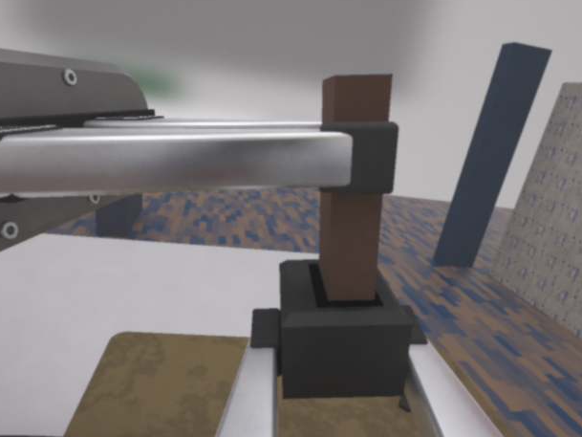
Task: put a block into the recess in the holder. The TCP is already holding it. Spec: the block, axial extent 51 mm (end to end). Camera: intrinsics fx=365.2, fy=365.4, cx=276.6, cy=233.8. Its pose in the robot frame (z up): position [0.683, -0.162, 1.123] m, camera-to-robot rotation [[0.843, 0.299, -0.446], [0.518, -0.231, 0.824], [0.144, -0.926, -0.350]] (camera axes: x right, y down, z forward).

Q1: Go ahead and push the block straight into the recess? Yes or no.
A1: Yes. It's lined up and straight, so push it straight in.
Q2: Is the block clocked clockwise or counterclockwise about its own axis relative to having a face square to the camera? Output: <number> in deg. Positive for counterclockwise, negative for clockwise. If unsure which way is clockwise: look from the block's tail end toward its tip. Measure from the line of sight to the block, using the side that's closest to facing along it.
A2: 11
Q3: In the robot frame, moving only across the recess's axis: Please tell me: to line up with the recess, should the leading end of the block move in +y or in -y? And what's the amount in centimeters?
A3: -y, 0.1 cm
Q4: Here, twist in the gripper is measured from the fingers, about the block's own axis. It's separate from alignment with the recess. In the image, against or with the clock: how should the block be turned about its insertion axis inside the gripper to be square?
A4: with the clock
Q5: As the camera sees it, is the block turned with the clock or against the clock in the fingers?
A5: against
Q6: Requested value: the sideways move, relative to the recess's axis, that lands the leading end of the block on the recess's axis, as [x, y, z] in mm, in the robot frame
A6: [-0.3, -0.9, -0.1]
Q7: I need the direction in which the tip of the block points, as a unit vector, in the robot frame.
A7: [0.14, 0.08, -0.99]
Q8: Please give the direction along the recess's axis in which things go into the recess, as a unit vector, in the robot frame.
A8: [0.14, 0.08, -0.99]
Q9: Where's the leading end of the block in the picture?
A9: (343, 280)
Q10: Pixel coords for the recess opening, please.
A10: (341, 282)
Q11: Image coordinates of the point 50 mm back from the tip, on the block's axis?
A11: (353, 84)
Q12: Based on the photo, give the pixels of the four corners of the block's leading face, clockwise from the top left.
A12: (318, 265), (356, 264), (374, 299), (328, 300)
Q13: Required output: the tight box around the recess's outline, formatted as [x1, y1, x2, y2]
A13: [307, 262, 384, 307]
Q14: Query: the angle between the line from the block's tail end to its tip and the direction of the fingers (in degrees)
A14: 90 degrees
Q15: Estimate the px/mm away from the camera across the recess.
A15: 1.7
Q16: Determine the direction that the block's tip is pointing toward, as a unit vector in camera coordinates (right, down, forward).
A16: [0.02, 0.94, 0.35]
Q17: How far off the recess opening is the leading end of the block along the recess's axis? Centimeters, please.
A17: 0.0 cm
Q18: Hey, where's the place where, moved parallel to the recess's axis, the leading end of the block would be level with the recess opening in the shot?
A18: (343, 281)
